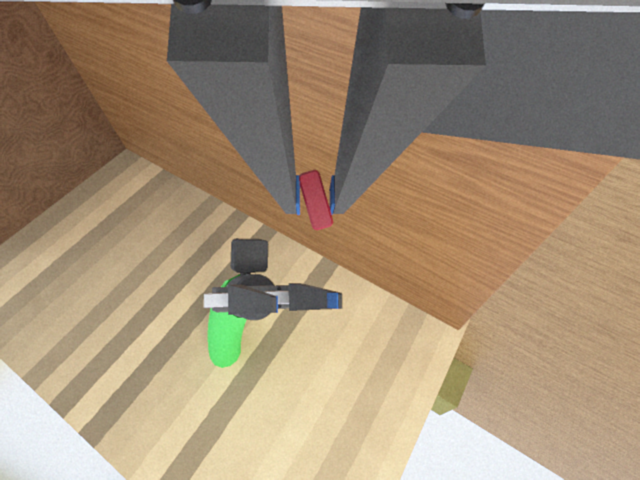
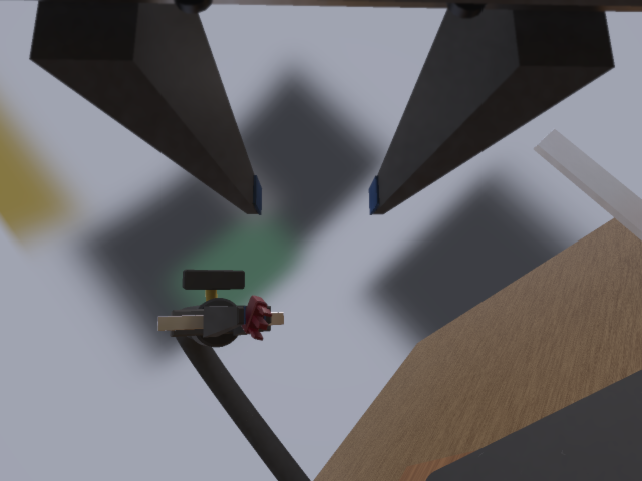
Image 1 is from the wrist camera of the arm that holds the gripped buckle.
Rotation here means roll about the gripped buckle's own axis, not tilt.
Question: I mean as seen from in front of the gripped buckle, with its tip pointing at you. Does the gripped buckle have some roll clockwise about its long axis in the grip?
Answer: Yes
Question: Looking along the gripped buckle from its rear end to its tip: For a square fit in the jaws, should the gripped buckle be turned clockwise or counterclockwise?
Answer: Clockwise
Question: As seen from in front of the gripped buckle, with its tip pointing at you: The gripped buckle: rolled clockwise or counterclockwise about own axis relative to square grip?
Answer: Clockwise
